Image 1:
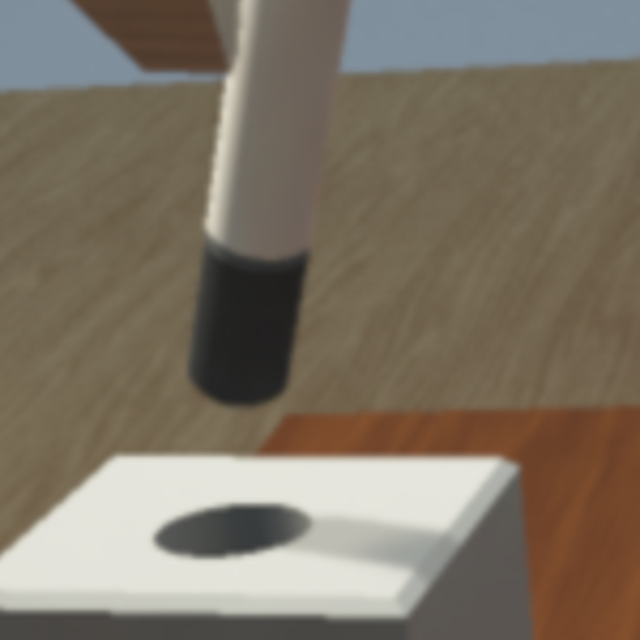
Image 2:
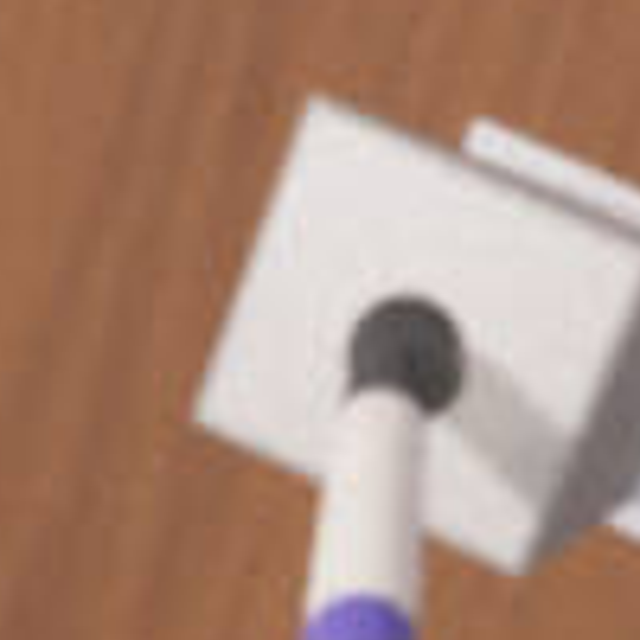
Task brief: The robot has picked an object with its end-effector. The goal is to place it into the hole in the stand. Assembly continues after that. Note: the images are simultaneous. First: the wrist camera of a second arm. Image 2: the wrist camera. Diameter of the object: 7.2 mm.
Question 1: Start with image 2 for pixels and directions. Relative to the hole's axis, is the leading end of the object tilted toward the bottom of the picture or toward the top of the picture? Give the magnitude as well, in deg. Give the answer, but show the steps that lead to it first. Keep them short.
Leading end at (389, 372)
30 mm back along its center line: (372, 533)
If it were straight, that would be at (273, 384)
The difference has a component of 150.6 px toward the bottom of the picture
At about 14.64 px/mm, that's 150.6 / 14.64 = 10.3 mm
Its rear end leans asin(10.3 / 30) = 20° that way, so its leading end points toward the top of the picture
=> up, 20°

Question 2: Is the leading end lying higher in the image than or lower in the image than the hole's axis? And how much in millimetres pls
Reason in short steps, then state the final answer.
Leading end at (389, 372), hole at (406, 359)
Gap along the axis ≈ 10.9 mm
Pushed straight in, it lands at (421, 369)
Its miss has a component of 9.6 px toward the bottom of the picture
Scale that way ≈ 11.6 px/mm
Offset = 9.6 / 11.6 = 0.8 mm
=> lower, 0.8 mm

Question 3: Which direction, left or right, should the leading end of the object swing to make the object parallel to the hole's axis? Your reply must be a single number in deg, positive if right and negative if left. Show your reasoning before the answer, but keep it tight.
Leading end at (389, 372)
30 mm back along its center line: (372, 533)
If it were straight, that would be at (273, 384)
The difference has a component of 84.3 px right
At about 13.82 px/mm, that's 84.3 / 13.82 = 6.1 mm
Its rear end leans asin(6.1 / 30) = 12° that way, so its leading end points left
=> 12
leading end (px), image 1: (235, 386)
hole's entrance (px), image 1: (232, 529)
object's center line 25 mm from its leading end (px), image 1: (282, 78)
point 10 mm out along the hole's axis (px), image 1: (216, 397)
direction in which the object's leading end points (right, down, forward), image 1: [-0.16, 0.78, 0.61]
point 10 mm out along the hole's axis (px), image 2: (375, 361)
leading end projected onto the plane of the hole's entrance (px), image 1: (253, 531)

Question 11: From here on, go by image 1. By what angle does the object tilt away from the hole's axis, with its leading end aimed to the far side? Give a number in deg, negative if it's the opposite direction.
20
